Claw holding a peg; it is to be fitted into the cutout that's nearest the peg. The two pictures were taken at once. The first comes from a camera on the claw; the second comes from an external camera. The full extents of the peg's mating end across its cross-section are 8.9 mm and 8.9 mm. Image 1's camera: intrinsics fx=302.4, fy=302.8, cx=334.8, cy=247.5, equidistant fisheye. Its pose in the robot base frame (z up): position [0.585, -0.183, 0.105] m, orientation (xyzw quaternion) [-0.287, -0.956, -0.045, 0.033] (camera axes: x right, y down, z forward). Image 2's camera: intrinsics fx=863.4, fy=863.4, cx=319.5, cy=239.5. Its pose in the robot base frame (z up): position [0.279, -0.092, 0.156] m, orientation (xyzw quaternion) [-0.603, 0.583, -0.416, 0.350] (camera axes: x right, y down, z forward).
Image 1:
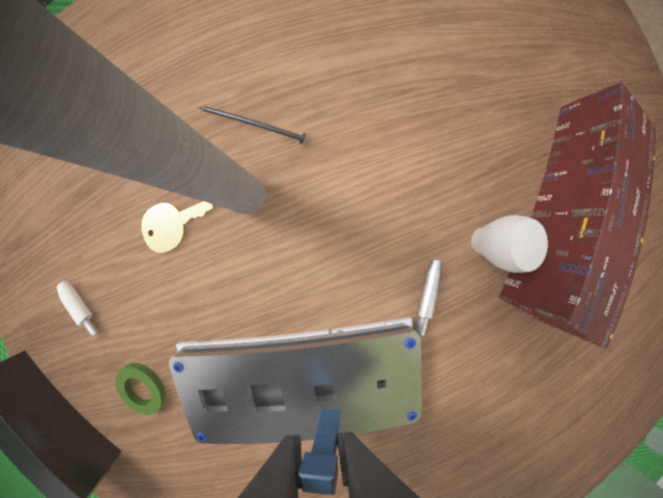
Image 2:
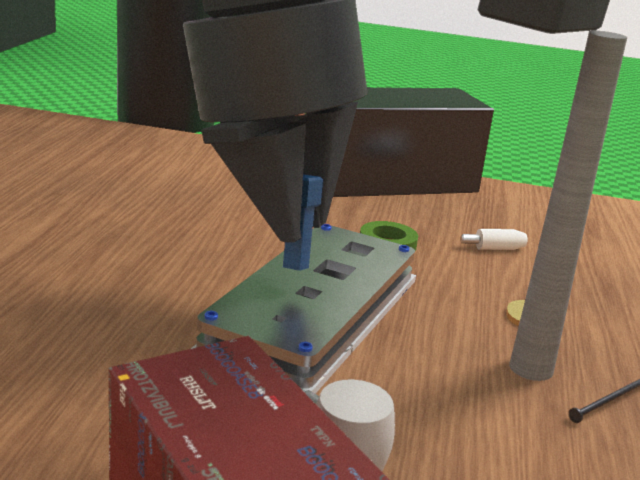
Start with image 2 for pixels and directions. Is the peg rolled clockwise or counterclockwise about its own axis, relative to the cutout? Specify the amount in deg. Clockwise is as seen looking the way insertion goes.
Clockwise, 5 degrees
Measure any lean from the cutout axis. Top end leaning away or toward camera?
away
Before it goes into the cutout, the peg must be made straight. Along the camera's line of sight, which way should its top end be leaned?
Toward the camera
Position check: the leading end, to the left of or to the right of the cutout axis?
Left
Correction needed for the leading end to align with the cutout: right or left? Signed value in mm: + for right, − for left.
+7
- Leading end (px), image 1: (331,416)
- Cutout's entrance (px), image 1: (324,392)
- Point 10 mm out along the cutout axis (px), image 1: (325,403)
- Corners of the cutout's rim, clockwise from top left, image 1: (313,385), (333,383), (335,399), (315,402)
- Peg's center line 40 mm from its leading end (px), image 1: (317,484)
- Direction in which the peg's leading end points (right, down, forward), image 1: [0.12, -0.19, 0.97]
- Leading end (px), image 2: (295,267)
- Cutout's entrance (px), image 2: (308,292)
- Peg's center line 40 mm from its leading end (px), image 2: (303,178)
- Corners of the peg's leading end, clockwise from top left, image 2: (282,267), (292,264), (309,267), (299,270)
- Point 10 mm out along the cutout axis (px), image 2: (310,272)
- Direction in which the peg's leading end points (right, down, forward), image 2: [-0.09, 0.98, 0.18]
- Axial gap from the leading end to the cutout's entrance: 11 mm
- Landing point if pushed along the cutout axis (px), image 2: (293,290)
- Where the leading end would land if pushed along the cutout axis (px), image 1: (329,403)
